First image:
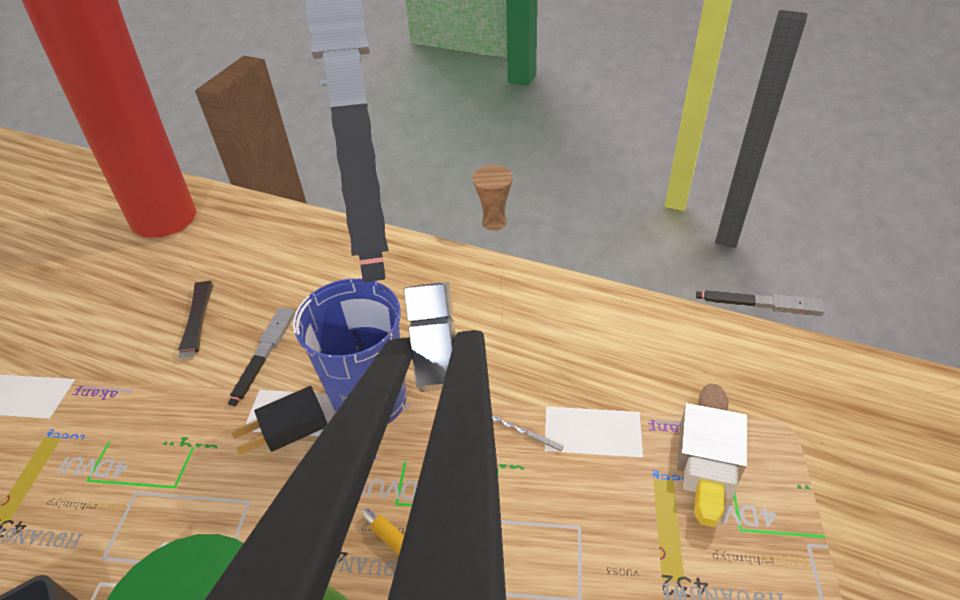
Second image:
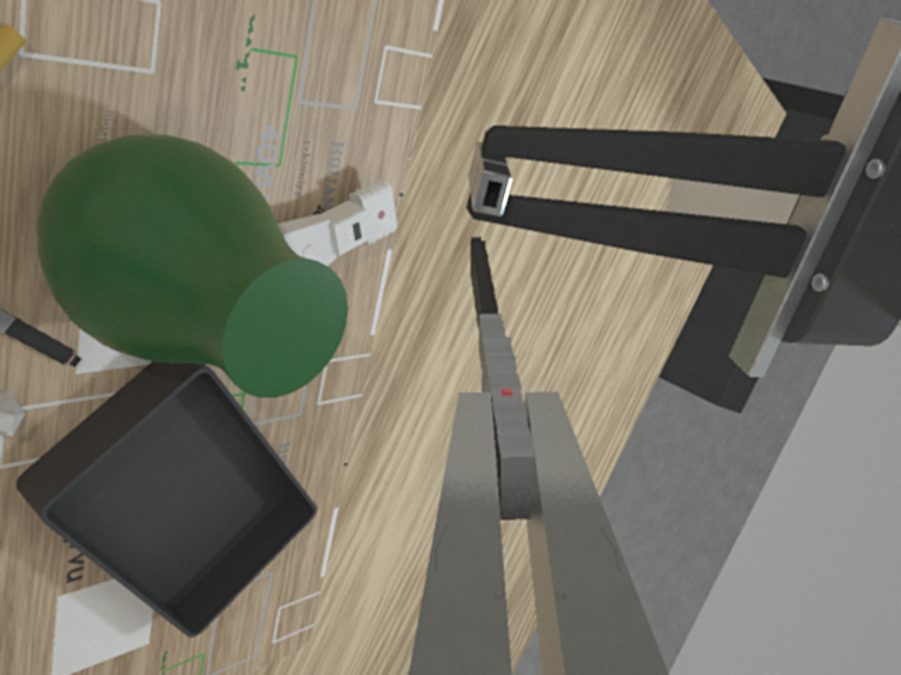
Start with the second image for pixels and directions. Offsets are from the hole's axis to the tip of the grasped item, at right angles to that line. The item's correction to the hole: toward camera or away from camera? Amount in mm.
Toward camera, 10.7 mm.

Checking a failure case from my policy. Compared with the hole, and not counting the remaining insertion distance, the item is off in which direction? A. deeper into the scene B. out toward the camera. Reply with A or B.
A

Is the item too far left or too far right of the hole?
left

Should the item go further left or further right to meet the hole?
right

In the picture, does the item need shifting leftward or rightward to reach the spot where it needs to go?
It needs shifting rightward.

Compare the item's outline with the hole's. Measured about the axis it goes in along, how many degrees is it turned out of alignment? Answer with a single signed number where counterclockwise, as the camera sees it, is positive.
+13 degrees
